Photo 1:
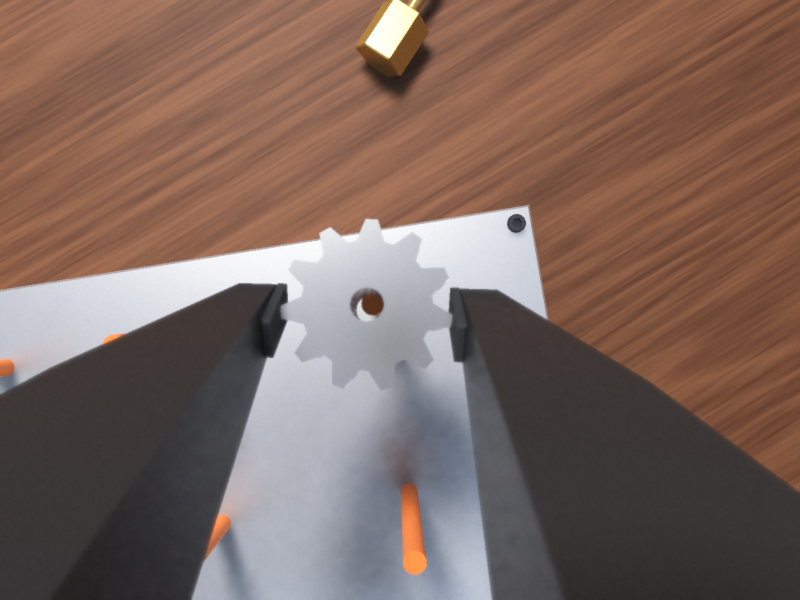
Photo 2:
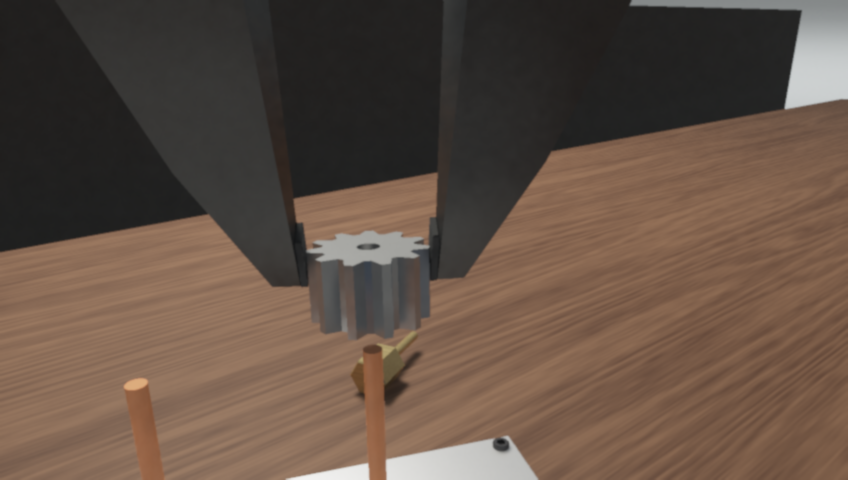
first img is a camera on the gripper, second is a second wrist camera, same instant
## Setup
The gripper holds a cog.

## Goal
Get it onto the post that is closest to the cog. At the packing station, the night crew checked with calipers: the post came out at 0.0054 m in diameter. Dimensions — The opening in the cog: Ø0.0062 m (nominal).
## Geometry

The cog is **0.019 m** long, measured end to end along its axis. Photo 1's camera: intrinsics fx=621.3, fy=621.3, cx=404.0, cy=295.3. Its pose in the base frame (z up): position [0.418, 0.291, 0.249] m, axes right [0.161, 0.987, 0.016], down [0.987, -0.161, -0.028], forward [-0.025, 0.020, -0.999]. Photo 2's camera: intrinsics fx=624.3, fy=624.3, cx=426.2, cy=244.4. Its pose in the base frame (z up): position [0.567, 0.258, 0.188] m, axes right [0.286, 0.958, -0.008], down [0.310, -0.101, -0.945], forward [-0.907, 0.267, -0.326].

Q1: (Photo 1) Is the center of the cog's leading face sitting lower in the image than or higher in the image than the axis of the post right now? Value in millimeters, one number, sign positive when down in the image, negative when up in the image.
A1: 1
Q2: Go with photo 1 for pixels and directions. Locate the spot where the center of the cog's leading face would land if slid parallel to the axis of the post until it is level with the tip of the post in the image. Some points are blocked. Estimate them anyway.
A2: [372, 310]
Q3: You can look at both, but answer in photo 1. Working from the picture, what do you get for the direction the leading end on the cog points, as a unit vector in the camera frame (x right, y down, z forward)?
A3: [-0.01, 0.07, 1.00]
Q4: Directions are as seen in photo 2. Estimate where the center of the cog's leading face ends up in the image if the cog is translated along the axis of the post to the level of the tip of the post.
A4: [372, 351]
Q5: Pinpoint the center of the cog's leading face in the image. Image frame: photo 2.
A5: [371, 315]
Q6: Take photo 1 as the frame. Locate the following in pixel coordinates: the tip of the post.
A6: [372, 303]
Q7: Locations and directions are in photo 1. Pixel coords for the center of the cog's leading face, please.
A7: [371, 309]
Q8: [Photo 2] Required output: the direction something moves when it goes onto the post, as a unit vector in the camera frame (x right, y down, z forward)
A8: [0.01, 0.95, 0.33]
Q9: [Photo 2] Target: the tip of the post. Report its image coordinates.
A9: [372, 349]
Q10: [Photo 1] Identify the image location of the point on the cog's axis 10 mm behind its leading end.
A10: [369, 307]
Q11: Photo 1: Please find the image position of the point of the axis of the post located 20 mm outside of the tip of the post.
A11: [369, 302]
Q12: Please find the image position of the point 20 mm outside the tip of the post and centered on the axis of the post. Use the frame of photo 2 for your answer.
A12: [369, 282]
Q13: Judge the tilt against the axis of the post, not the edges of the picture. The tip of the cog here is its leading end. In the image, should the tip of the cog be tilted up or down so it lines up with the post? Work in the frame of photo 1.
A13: up
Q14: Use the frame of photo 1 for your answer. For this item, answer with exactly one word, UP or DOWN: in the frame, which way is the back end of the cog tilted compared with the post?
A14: UP
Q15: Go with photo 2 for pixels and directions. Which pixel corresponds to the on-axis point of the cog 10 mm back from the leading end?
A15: [369, 279]
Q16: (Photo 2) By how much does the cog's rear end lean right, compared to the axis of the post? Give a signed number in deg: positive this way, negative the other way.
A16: 0
